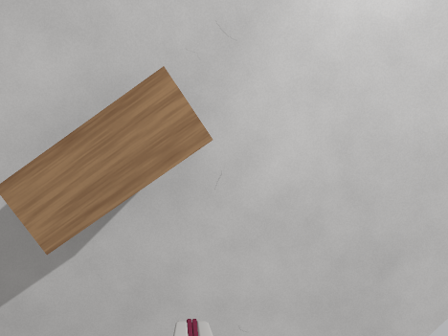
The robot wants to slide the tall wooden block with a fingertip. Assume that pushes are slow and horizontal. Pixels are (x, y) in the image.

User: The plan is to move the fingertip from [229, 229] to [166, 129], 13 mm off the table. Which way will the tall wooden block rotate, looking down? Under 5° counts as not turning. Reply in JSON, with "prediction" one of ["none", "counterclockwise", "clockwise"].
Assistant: {"prediction": "counterclockwise"}
